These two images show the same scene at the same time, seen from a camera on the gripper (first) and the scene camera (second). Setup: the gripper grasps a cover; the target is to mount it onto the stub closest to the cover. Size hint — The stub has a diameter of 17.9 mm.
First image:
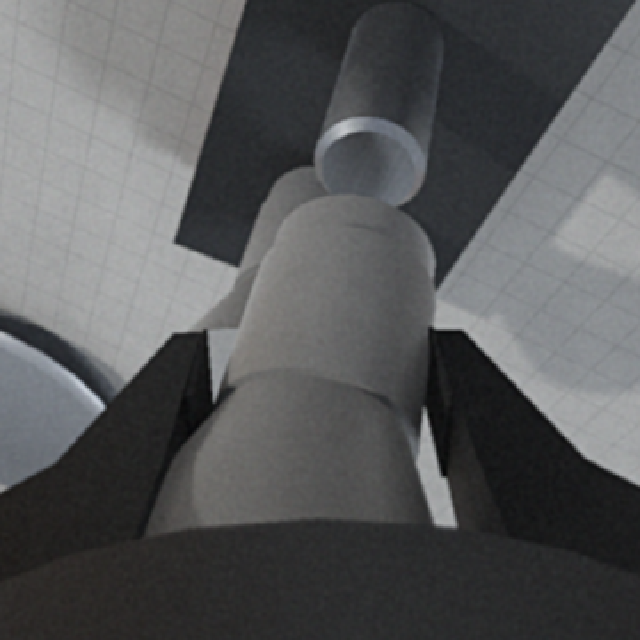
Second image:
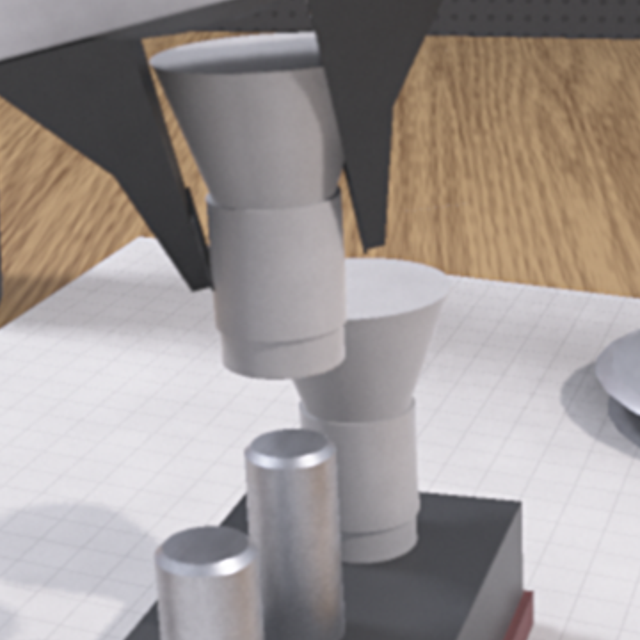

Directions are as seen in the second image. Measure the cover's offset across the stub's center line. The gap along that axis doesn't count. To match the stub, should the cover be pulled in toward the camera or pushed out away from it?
Pulled in

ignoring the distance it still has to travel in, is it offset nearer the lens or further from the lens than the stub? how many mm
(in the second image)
further from the lens, 4 mm
